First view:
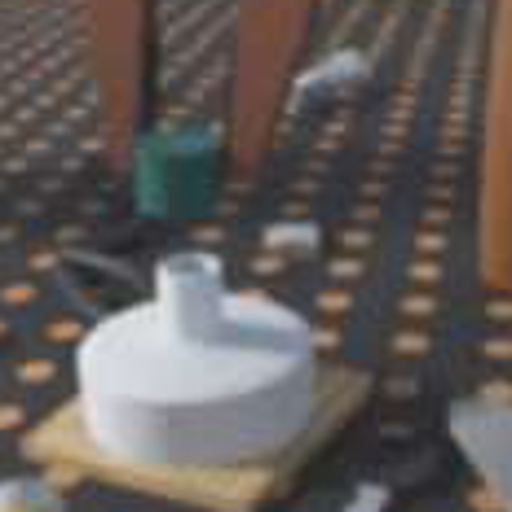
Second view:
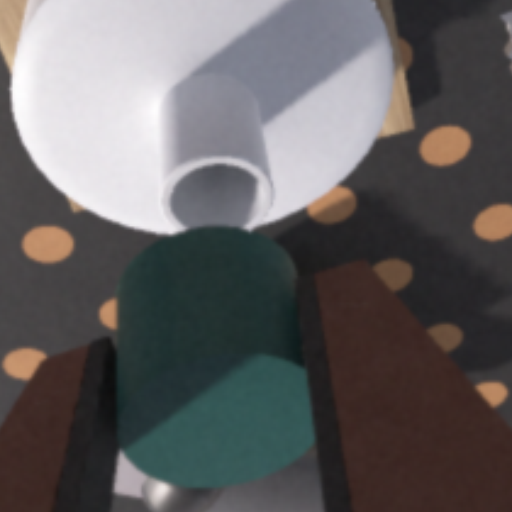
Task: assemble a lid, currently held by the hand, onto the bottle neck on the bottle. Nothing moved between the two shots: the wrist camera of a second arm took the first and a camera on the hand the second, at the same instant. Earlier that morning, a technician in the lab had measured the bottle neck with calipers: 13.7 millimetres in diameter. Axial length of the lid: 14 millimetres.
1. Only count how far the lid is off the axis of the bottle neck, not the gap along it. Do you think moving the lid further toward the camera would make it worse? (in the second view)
Yes

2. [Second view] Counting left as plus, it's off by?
2.0 mm

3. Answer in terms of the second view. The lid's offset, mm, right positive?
-2.0 mm

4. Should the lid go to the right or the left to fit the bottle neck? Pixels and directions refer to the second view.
It should go to the right.

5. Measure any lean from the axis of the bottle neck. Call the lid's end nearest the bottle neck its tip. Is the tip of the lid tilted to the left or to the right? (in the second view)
The tip is tilted to the left.

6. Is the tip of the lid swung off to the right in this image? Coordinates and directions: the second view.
No.
